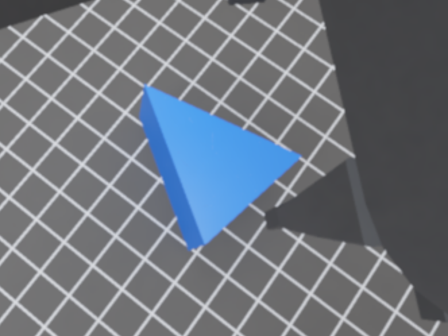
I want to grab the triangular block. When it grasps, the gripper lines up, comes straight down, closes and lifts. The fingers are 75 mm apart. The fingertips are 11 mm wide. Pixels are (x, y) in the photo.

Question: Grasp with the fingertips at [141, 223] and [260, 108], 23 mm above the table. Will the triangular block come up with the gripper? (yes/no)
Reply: yes
